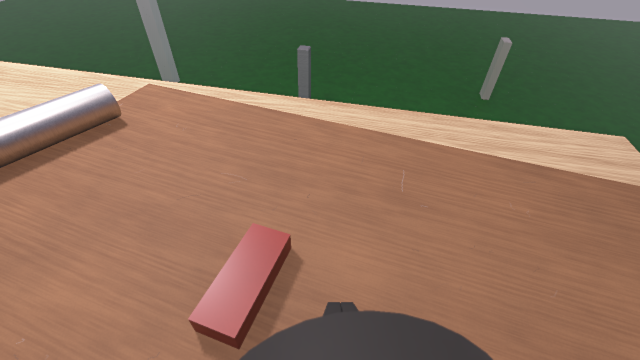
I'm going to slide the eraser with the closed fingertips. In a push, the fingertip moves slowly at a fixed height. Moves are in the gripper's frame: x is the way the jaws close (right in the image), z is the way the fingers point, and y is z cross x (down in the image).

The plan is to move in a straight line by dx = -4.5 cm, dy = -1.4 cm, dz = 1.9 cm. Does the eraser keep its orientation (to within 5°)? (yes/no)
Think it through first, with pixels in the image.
The push goes from [340, 309] to [255, 266].
In the image, it goes mostly left.
The center of mass is at [246, 278].
The push's line passes above the center of mass.
Pushing left, above the center of mass, turns it counterclockwise.
Answer: no
